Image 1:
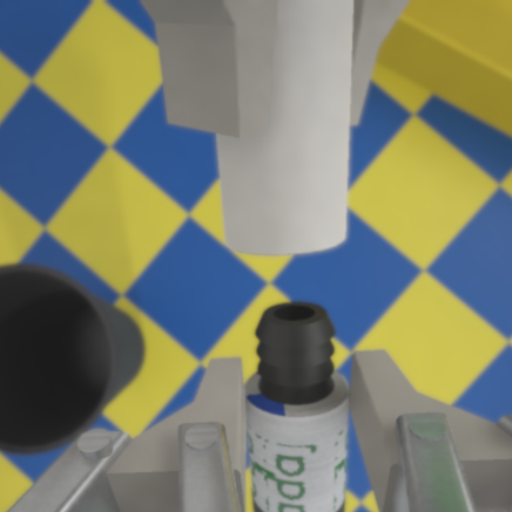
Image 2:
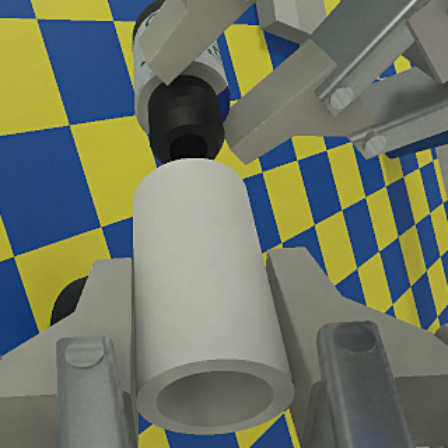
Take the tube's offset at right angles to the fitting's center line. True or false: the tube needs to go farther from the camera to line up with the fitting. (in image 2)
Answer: False
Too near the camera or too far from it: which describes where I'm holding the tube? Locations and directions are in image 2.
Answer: Too far from it.
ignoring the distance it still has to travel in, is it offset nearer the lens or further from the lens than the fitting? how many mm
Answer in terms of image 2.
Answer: further from the lens, 2.2 mm
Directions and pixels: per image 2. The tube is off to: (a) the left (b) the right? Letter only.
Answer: a
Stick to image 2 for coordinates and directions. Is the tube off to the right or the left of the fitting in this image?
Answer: The left
